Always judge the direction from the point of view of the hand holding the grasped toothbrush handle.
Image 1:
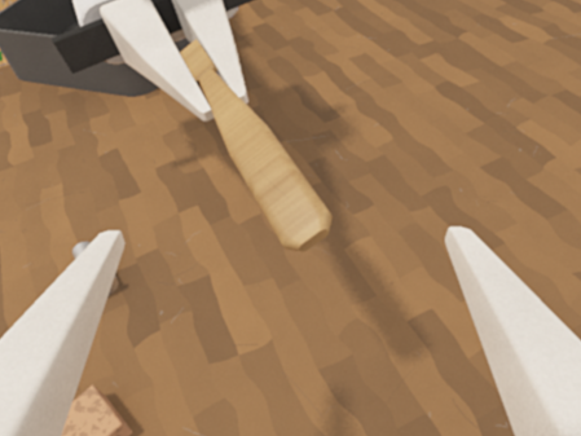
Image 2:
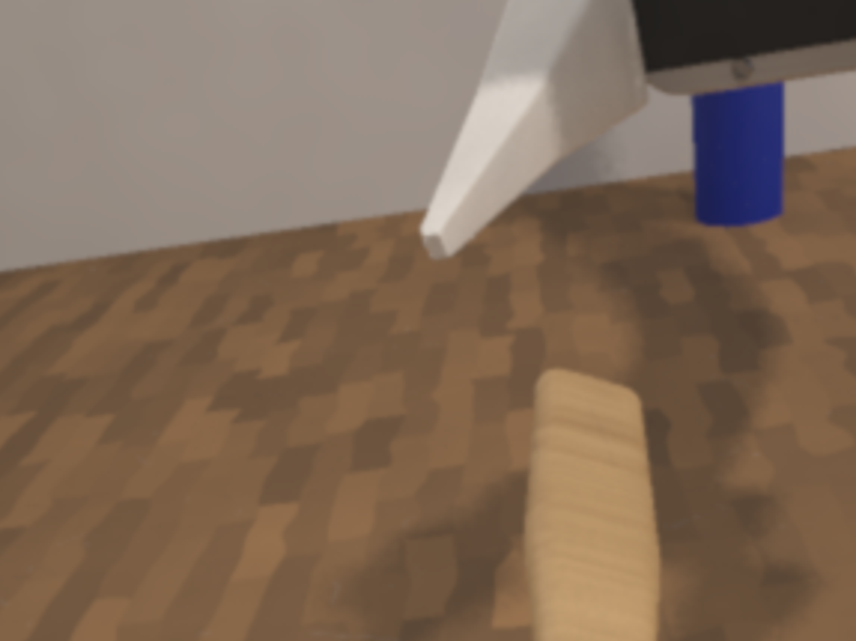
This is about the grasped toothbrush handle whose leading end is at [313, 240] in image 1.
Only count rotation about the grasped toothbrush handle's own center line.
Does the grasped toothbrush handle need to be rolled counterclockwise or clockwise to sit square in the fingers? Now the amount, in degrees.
Counterclockwise, 18 degrees
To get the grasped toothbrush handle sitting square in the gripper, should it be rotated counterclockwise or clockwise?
Counterclockwise
